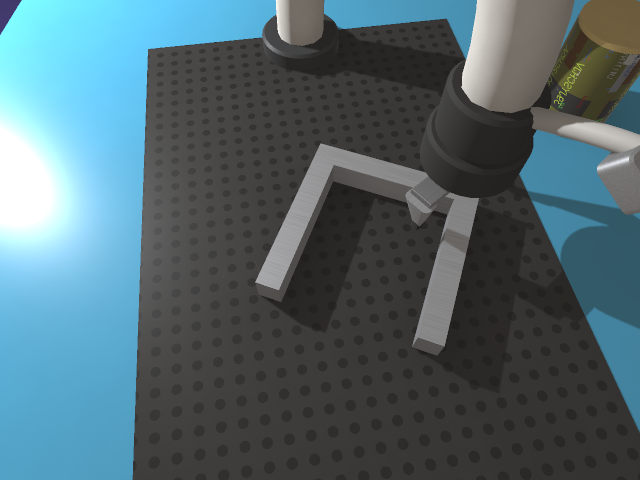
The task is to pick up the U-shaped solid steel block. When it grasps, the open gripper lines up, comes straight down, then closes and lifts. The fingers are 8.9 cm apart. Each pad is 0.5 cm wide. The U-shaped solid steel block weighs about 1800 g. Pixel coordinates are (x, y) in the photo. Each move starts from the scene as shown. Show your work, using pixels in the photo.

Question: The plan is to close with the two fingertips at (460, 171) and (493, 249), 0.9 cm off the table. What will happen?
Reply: Way in: clear.
The fingers overlap it by 1.6 cm from their tips.
They meet a corner or a slope.
That's too steep for friction to hold.
Answer: It slips out of the fingers as they lift.

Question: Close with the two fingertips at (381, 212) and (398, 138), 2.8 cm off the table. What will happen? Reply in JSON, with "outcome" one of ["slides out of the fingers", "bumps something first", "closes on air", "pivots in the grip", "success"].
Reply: Way in: clear.
Between the pads: nothing. They close 0.3 cm short of it.
Answer: {"outcome": "closes on air"}
